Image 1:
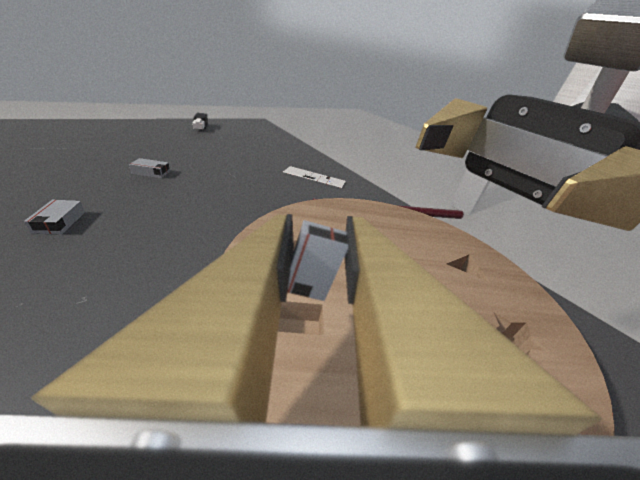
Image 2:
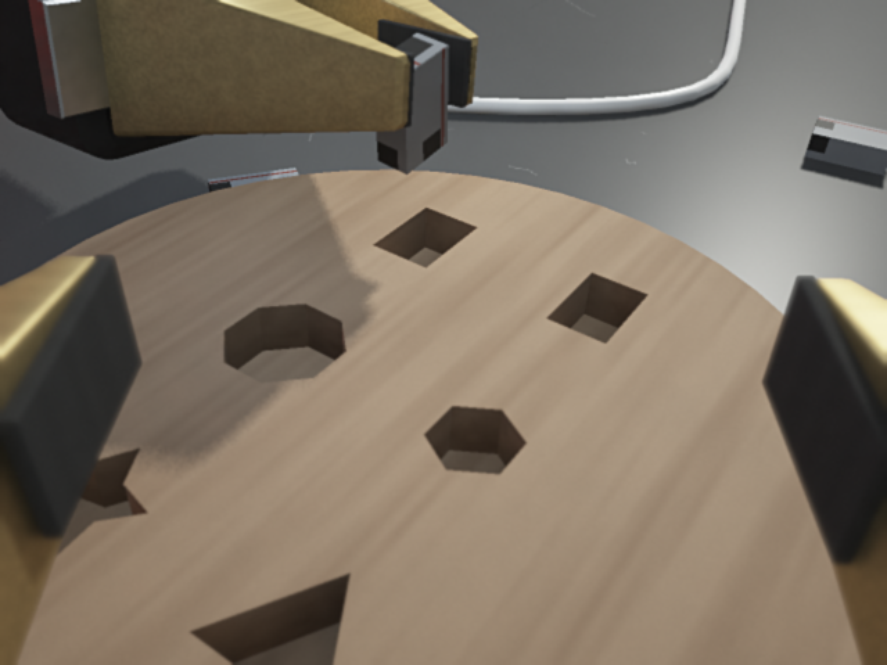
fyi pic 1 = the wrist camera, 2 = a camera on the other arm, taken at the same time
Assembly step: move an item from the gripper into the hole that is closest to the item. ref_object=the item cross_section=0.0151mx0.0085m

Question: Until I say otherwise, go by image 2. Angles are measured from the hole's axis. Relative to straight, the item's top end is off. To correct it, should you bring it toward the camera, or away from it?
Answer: away

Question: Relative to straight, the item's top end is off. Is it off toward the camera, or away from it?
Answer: toward

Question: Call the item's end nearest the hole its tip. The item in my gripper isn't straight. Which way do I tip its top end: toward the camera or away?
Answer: Away from the camera.

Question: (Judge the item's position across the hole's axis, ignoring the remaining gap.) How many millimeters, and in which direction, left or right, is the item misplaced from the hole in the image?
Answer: 3.6 mm, left

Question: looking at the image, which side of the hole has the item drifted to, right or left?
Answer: left

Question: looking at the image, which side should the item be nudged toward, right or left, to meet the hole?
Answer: right

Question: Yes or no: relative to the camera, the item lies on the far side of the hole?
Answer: Yes
